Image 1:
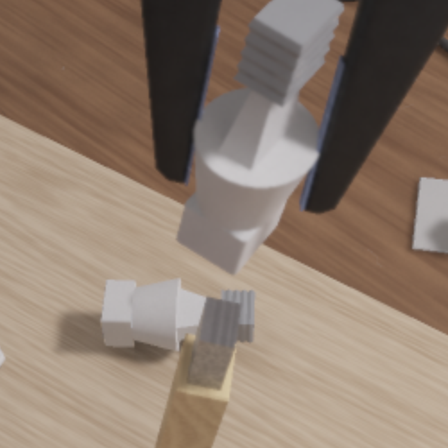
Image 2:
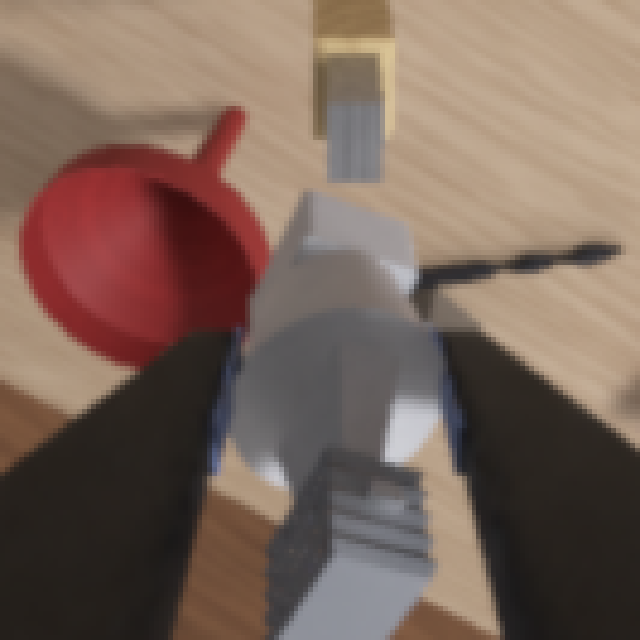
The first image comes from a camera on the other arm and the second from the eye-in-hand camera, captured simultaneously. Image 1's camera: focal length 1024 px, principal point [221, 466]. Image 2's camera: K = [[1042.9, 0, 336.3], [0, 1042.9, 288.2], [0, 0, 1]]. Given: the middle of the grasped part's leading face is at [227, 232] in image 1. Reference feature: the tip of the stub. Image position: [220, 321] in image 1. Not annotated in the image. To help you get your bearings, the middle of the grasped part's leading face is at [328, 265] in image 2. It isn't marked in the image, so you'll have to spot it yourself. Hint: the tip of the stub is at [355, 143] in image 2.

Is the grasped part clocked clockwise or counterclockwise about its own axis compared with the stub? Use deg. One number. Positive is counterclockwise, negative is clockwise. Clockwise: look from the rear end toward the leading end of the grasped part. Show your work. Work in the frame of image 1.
Across its leading end, its midline runs from [198, 214] to [256, 250]
Matched to the stub, that would run from [193, 223] to [261, 240]
So it's rolled about 24° clockwise
So: -24
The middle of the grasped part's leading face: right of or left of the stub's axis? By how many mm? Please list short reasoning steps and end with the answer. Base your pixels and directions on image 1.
Leading end at [227, 232], stub at [220, 321]
Gap along the axis ≈ 30.1 mm
Pushed straight on, it lands at [201, 322]
Its miss has a component of 18.4 px left
Scale that way ≈ 4.27 px/mm
Offset = 18.4 / 4.27 = 4.3 mm
So: left, 4.3 mm
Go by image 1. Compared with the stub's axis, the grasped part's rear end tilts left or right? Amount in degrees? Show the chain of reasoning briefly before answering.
Leading end at [227, 232]
50 mm back along its center line: [293, 28]
If it were straight, that would be at [287, 24]
The difference has a component of 7.3 px right
At about 5.96 px/mm, that's 7.3 / 5.96 = 1.2 mm
Its rear end leans asin(1.2 / 50) = 1° that way, so its leading end points left
So: right, 1°
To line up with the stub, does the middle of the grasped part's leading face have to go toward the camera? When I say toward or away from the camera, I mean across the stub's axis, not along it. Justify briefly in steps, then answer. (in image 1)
Image 1: leading end at [227, 232], stub at [220, 321]
Image 2: leading end at [328, 265], stub at [355, 143]
Let g be the gap along the axis, d the offset away from image 1's camera, and s the offset to the right in image 1
s ≈ -4.3 mm
In image 1 it looks 18.2 mm out along the axis: 0.65 g + 0.76 d + 0.01 s = 18.2
In image 2 it looks 15.3 mm out along the axis: 0.48 g - 0.87 d + 0.15 s = 15.3
Solving: g = 30.1 mm, d = -1.7 mm
So: no
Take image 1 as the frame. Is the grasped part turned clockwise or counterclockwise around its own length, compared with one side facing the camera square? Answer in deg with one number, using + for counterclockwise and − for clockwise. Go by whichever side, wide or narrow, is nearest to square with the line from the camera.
-17
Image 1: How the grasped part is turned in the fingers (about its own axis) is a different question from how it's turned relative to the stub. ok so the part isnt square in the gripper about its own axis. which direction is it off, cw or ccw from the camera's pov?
cw
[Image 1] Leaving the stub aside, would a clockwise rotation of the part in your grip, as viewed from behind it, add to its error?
Yes
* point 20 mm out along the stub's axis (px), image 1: [238, 264]
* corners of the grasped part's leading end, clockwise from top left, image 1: [221, 188], [278, 223], [233, 277], [173, 240]
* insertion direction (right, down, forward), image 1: [-0.20, 0.51, 0.84]
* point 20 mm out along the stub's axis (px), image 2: [360, 213]
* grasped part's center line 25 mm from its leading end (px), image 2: [335, 397]
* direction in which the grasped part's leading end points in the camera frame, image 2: [-0.04, -0.60, 0.80]
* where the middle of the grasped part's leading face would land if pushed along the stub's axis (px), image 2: [326, 151]
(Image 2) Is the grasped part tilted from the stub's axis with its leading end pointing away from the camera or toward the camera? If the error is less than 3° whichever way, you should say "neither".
neither
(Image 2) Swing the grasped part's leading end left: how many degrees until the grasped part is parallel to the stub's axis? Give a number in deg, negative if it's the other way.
-1
